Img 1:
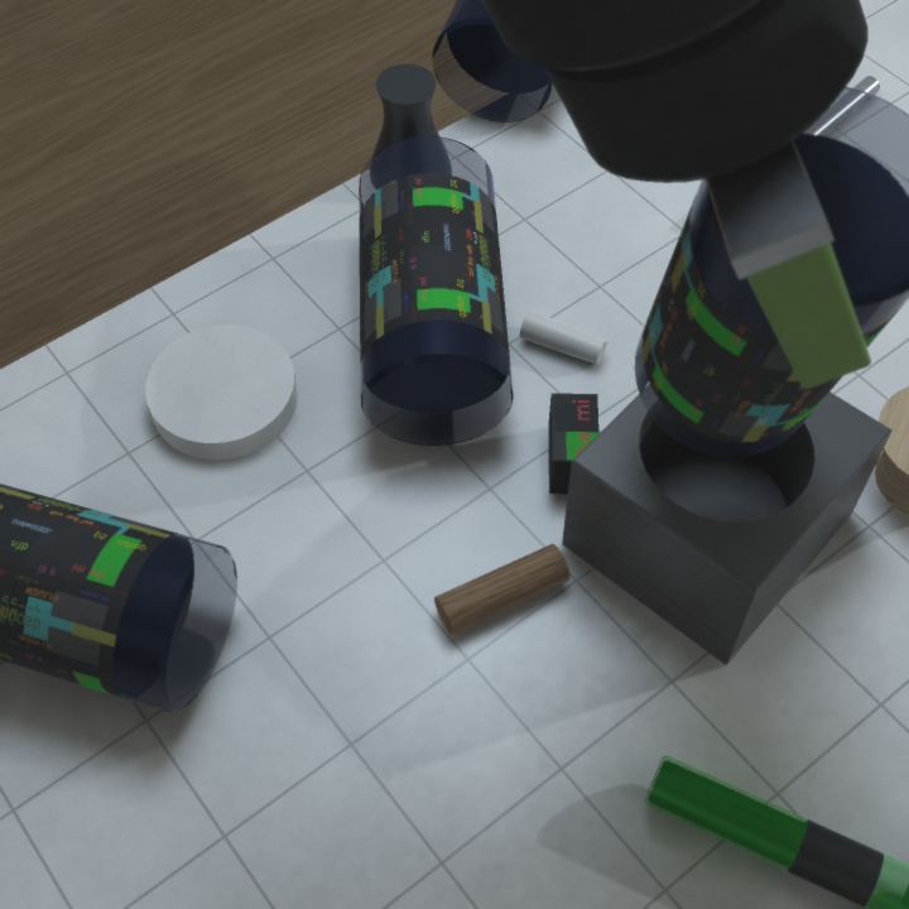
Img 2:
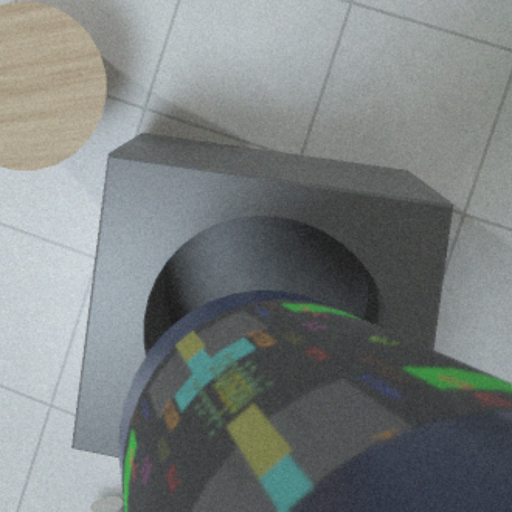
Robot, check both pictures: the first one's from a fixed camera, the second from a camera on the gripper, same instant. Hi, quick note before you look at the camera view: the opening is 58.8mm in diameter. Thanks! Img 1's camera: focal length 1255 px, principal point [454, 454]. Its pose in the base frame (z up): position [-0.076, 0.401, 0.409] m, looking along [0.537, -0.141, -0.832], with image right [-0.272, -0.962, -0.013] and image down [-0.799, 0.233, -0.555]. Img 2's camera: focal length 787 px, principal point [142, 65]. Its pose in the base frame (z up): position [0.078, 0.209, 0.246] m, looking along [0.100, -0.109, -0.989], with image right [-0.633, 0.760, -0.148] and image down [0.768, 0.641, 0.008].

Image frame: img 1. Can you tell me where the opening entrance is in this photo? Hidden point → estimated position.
[726, 447]
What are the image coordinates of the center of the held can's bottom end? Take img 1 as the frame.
[724, 372]
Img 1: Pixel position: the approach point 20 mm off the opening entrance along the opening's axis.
[736, 412]
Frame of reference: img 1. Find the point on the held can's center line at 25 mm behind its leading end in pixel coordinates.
[742, 342]
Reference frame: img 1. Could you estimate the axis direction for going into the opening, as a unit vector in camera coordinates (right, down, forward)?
[0.01, 0.55, 0.83]
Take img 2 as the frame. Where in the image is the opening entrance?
[264, 338]
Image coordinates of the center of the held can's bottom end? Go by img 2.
[265, 441]
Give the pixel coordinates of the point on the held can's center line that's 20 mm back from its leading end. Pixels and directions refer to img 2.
[292, 477]
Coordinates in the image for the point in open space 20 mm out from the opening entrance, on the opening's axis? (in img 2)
[265, 371]
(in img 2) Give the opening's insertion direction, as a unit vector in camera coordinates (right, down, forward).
[0.15, -0.01, 0.99]
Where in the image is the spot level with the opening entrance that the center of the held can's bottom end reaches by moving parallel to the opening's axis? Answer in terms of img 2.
[264, 369]
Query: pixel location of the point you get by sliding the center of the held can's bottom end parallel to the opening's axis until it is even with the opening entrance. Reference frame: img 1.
[706, 436]
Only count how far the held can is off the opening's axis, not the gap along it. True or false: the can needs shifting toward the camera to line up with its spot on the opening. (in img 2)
True
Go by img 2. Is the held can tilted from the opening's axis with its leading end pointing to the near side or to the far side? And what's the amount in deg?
far side, 10°
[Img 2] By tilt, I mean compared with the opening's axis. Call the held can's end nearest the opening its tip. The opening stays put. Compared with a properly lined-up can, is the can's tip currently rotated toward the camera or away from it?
The tip is rotated 10° away from the camera.
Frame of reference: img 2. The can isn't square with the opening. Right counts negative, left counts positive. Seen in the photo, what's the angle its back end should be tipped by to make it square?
13°
